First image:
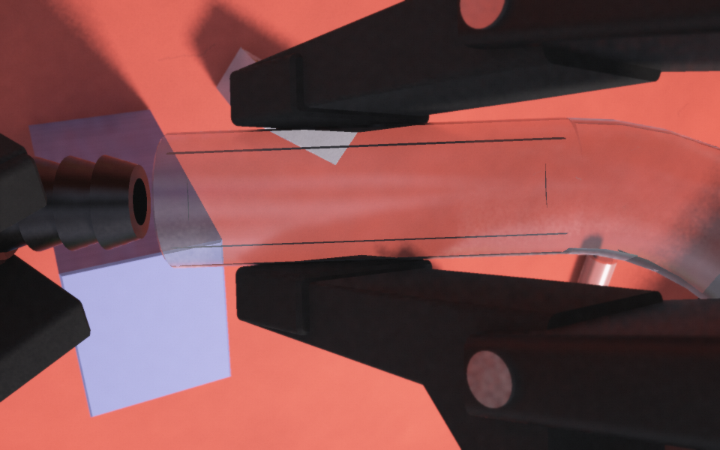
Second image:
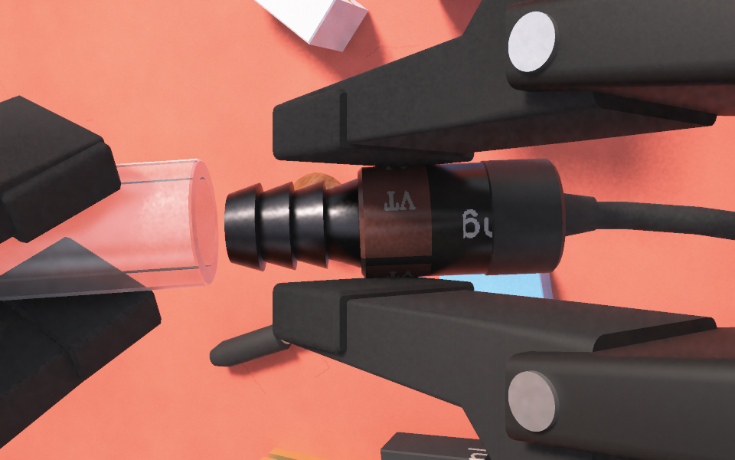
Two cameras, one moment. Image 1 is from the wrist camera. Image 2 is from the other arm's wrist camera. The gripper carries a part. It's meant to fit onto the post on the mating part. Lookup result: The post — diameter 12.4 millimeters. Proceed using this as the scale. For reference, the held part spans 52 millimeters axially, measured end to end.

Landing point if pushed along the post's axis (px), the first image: (143, 201)
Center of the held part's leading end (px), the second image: (206, 222)
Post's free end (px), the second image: (231, 228)
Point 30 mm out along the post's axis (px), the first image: (370, 196)
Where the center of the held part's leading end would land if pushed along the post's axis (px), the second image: (232, 221)
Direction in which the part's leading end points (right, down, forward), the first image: [-1.00, 0.04, 0.01]
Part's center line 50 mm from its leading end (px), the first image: (549, 186)
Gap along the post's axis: 3.7 mm
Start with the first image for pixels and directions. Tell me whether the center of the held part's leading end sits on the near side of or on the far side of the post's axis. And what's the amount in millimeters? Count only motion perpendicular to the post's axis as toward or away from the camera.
Far side, 1.6 mm
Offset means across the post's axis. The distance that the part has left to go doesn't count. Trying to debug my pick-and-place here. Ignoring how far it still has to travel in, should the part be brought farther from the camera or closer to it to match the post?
Closer
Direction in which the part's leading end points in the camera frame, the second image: [1.00, -0.07, 0.01]
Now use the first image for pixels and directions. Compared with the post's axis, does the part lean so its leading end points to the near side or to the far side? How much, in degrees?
Far side, 1.4°
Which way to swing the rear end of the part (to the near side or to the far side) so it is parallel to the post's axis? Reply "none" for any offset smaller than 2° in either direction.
none
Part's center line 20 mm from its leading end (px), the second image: (63, 232)
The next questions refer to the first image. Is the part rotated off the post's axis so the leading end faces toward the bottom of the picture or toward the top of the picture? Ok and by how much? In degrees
Down, 0.8°
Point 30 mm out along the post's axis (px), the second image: (15, 237)
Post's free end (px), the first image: (140, 201)
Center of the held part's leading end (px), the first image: (172, 200)
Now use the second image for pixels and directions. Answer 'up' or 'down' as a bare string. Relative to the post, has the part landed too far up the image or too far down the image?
up
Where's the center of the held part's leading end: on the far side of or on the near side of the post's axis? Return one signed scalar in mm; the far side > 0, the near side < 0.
1.3
